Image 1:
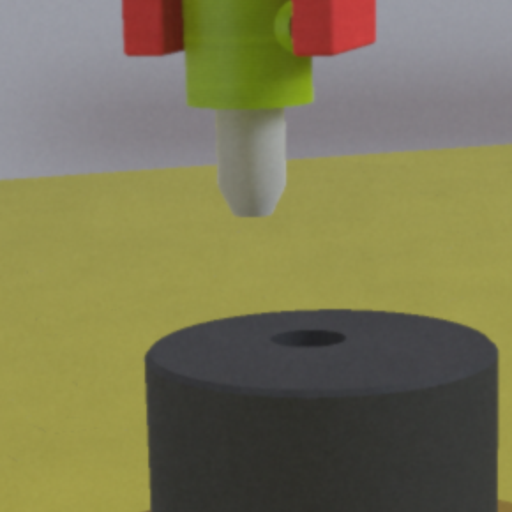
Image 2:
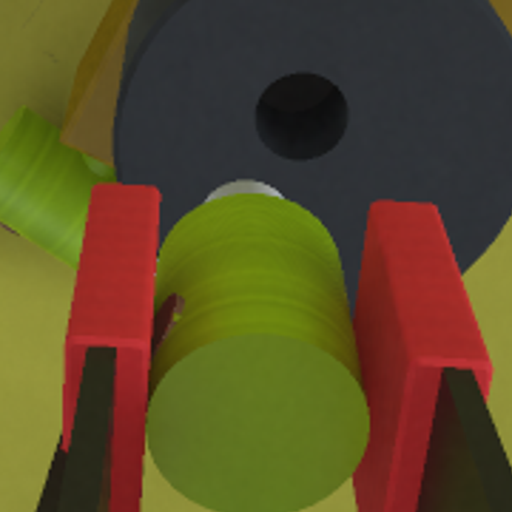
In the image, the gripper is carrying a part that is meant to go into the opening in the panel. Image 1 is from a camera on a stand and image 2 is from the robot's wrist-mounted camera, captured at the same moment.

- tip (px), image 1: x=252, y=213
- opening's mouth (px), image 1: x=308, y=338
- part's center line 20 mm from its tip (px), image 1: x=249, y=83
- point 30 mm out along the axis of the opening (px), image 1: x=304, y=147
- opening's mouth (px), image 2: x=301, y=117
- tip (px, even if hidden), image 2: x=244, y=205
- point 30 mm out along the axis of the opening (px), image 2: x=319, y=221
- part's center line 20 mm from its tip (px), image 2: x=249, y=290
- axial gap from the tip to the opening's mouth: 20.1 mm
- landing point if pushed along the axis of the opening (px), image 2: x=239, y=138
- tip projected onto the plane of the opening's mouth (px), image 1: x=256, y=341
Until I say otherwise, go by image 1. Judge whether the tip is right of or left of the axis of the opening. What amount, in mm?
8.2 mm left
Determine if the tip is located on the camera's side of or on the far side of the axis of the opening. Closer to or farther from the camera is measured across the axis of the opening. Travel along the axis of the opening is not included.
camera's side
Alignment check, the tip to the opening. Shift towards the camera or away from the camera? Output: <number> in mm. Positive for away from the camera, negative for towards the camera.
0.9
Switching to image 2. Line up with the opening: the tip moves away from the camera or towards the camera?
towards
